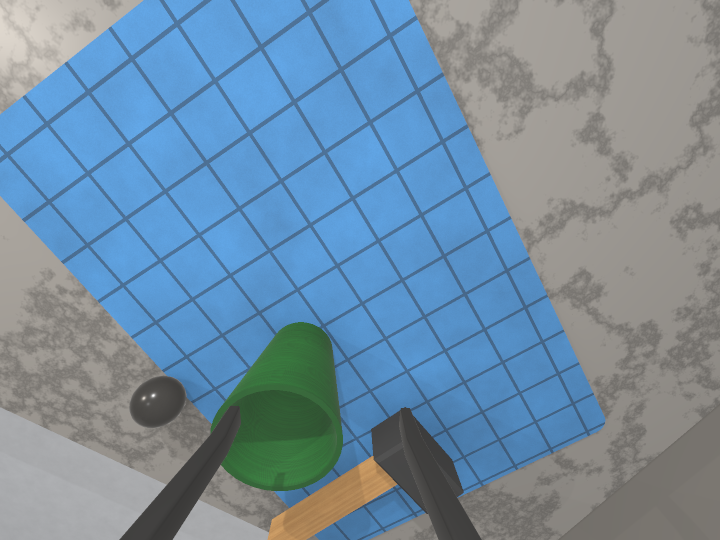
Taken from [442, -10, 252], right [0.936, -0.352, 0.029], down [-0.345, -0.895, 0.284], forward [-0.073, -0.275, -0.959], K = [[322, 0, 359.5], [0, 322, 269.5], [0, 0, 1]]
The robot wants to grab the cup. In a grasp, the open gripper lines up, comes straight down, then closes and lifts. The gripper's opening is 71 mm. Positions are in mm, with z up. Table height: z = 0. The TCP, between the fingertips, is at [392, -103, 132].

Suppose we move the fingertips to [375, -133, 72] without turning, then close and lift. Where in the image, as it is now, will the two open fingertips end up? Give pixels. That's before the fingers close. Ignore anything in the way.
[267, 393] and [376, 394]

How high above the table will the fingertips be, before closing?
72 mm

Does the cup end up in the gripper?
Yes.

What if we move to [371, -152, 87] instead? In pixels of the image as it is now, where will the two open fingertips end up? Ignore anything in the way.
[269, 435] and [382, 436]

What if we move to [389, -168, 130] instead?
[295, 514] and [434, 514]

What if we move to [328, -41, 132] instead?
[27, 346] and [206, 349]

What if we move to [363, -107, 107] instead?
[209, 404] and [344, 405]

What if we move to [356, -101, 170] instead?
[103, 528] and [315, 527]

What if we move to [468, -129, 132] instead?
[420, 407] and [574, 409]

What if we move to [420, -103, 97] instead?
[309, 352] and [438, 355]

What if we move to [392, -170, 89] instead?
[311, 448] and [423, 449]
